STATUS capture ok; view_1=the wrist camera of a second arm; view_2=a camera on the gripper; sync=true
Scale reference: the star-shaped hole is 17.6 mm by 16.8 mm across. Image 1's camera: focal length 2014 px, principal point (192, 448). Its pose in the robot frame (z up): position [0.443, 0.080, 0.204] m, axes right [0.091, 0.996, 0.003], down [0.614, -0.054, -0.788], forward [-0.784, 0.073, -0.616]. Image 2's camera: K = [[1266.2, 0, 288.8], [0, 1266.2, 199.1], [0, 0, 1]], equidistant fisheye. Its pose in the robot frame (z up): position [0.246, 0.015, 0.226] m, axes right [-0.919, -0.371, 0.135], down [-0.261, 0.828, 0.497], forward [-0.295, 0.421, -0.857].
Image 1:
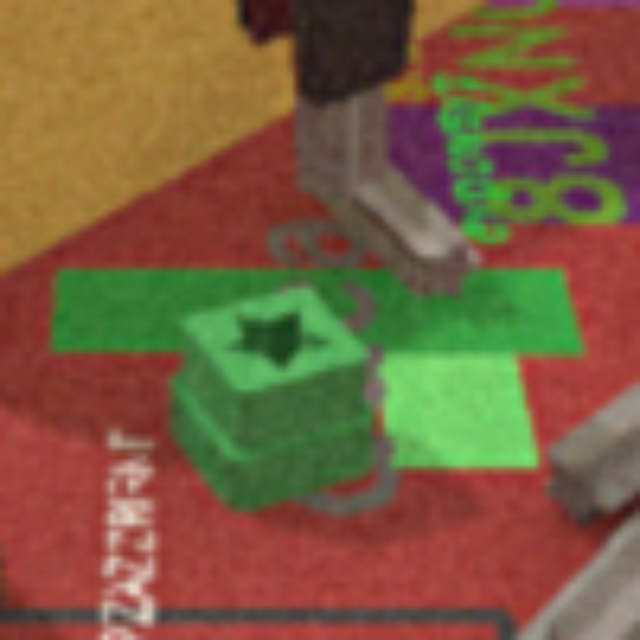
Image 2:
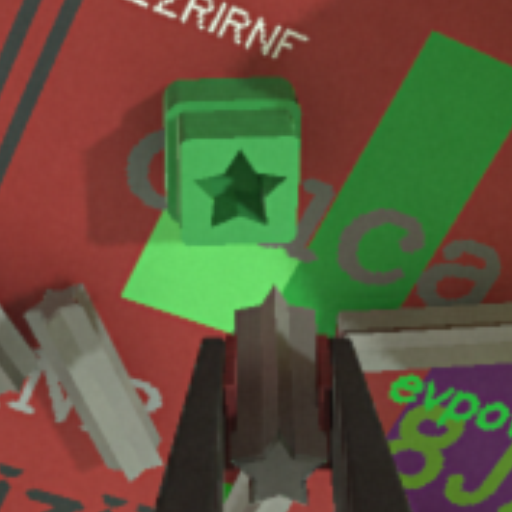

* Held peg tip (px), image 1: (339, 178)
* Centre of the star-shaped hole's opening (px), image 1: (274, 337)
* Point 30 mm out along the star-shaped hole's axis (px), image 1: (280, 171)
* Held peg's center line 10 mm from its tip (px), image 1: (338, 127)
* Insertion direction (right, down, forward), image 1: [0.00, 0.79, 0.62]
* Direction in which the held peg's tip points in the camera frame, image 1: [0.07, 0.68, 0.73]
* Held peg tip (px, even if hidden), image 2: (274, 319)
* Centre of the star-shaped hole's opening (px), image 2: (239, 192)
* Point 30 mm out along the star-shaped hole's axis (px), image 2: (257, 281)
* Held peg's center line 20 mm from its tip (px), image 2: (275, 376)
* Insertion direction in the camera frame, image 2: [-0.13, -0.50, 0.86]
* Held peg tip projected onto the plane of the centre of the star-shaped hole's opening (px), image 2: (259, 248)
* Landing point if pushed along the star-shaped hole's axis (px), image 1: (332, 306)

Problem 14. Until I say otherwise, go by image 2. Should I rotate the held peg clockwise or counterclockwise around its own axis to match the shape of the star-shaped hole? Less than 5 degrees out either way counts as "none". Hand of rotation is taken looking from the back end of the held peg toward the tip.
none

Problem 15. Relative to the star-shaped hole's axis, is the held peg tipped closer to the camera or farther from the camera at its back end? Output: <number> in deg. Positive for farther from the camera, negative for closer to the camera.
-9

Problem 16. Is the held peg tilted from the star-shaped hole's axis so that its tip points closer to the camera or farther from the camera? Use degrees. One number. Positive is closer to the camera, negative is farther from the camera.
-9

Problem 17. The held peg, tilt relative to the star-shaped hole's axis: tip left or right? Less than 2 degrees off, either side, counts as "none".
Right

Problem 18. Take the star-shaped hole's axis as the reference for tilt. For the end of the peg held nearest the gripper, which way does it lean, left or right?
left

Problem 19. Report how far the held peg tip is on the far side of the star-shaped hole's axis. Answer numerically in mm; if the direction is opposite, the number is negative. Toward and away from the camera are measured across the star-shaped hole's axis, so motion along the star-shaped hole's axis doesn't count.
13.1

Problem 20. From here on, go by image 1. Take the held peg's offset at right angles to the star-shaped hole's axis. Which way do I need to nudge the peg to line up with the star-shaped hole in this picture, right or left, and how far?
Left, 9.0 mm

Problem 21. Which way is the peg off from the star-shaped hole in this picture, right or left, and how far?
Right, 9.0 mm
